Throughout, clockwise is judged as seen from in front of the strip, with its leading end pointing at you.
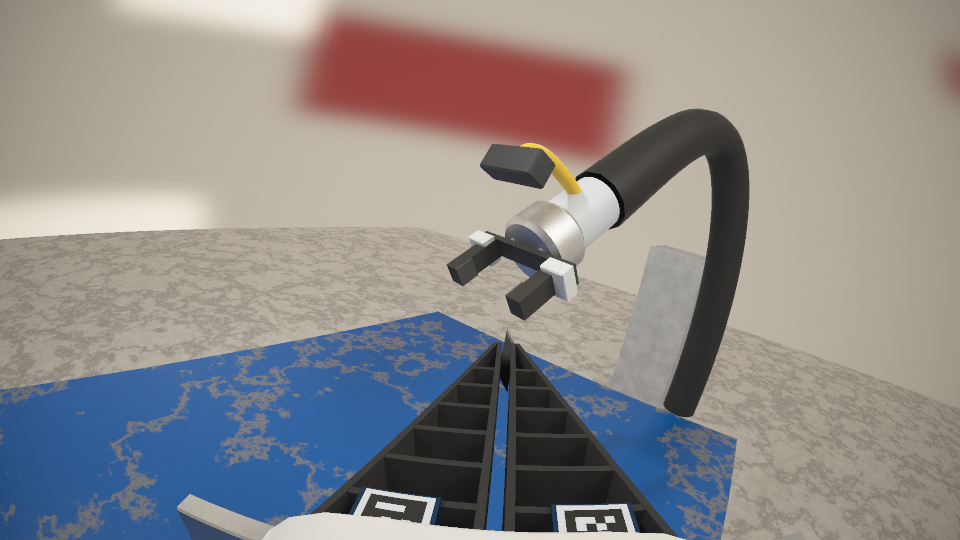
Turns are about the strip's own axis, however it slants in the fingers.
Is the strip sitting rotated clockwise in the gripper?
yes

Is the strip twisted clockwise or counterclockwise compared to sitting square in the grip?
clockwise
